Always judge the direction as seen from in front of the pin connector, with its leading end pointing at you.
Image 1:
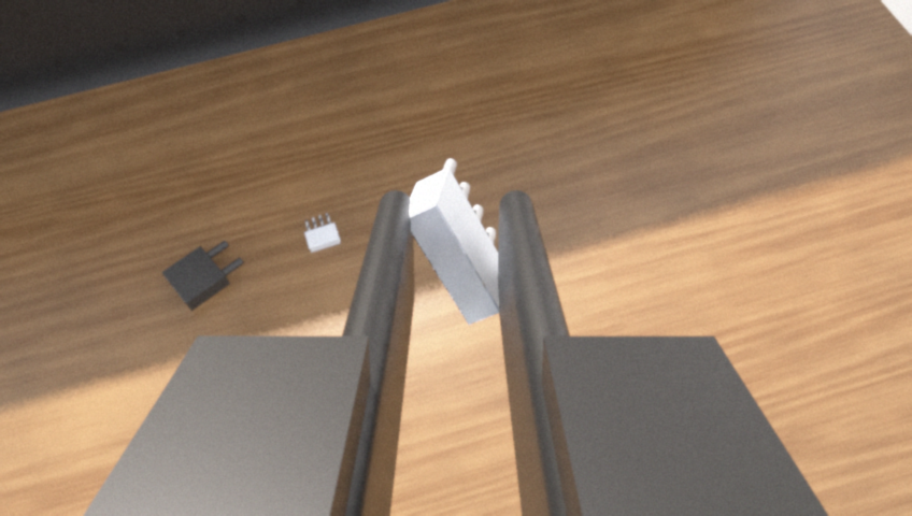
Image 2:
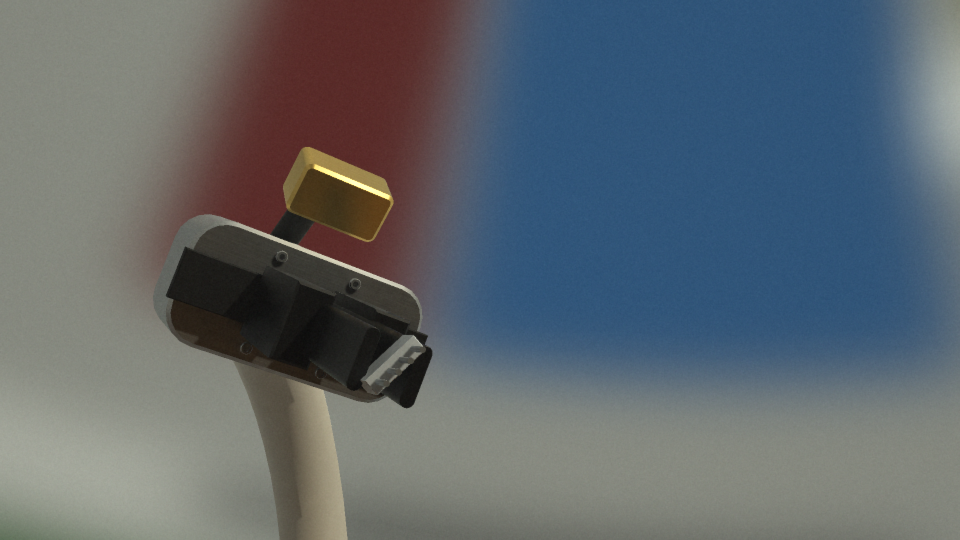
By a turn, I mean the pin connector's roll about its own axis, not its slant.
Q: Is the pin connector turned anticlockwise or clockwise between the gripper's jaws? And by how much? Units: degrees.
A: 29.1 degrees clockwise
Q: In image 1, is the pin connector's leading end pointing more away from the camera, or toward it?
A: away
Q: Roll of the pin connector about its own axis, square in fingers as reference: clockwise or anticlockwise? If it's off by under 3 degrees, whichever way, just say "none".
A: clockwise
